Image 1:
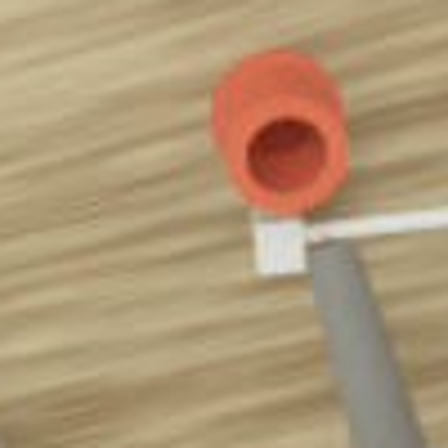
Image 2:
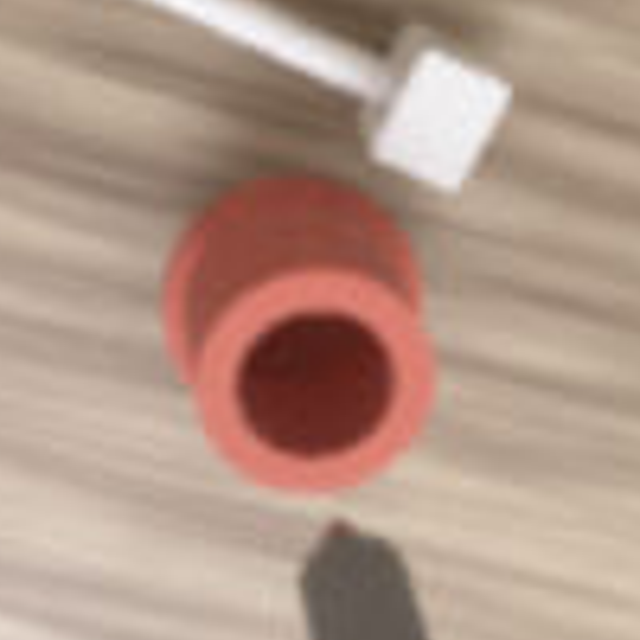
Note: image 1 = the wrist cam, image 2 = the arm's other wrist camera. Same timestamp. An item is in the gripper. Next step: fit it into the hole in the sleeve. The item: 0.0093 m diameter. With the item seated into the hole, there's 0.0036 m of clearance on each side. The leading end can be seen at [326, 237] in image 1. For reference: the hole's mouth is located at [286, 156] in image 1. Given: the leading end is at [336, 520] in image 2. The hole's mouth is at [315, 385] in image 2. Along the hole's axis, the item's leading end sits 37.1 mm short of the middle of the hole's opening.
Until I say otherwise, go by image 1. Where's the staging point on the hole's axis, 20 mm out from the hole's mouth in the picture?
[297, 195]
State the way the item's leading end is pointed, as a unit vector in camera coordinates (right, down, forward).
[0.00, -0.47, 0.88]
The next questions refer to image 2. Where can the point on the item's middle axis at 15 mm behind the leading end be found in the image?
[357, 597]
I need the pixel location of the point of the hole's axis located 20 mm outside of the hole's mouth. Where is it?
[338, 464]
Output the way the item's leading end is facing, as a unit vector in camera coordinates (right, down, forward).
[0.00, -0.47, 0.88]
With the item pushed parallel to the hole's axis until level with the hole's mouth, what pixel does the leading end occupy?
[292, 365]
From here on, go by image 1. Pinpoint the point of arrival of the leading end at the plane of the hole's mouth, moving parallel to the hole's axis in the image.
[302, 158]
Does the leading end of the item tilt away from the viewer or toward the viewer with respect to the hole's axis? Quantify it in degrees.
0°
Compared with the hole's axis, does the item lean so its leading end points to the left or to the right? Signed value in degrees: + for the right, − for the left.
0
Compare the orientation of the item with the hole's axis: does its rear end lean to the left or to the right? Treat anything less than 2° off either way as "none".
none
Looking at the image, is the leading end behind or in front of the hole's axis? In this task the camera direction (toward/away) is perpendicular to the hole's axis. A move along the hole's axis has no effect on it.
Behind
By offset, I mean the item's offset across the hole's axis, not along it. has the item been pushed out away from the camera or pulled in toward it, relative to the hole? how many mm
pushed out away from the camera, 1.5 mm
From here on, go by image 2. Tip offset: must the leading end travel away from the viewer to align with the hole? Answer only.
Yes
